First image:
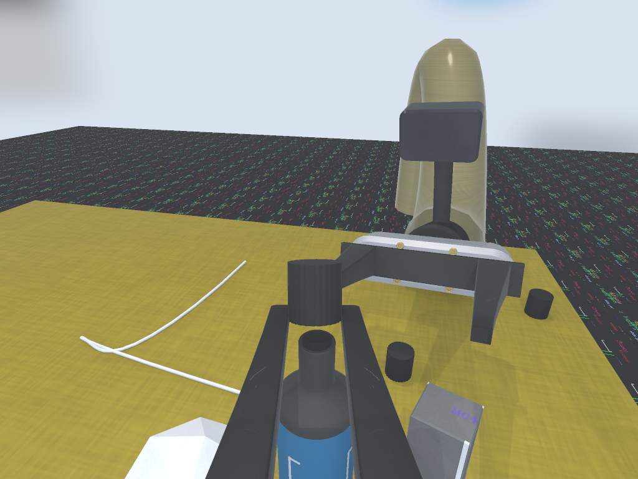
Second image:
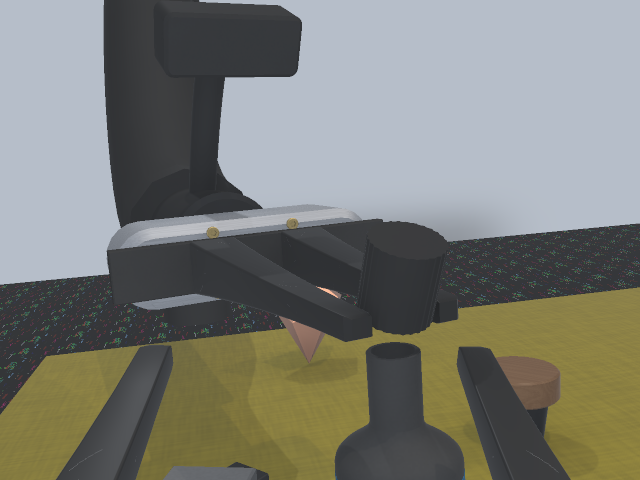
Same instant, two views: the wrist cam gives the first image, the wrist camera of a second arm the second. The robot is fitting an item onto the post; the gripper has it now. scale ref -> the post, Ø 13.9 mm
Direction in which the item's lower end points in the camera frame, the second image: [-0.10, 0.88, 0.46]
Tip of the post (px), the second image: [392, 350]
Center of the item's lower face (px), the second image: [394, 311]
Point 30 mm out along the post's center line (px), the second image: [386, 232]
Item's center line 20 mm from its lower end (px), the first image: [314, 263]
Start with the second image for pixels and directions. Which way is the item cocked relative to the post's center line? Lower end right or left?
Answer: Left
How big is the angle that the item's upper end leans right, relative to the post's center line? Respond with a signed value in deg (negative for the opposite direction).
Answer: 11
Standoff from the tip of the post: 9.8 mm
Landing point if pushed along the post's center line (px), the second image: [396, 349]
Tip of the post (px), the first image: [317, 340]
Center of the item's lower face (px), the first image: [314, 319]
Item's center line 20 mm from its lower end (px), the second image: [407, 241]
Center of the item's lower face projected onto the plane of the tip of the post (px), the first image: [314, 340]
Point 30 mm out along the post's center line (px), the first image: [317, 270]
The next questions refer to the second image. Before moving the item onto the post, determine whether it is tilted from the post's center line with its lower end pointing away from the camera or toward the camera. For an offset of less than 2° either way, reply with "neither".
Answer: Away
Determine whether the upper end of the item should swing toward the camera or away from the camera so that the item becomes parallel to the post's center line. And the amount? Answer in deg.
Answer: Away, 19°
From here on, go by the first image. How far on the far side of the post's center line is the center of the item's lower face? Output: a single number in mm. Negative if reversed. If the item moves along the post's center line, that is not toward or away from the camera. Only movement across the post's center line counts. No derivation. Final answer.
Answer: 0.1
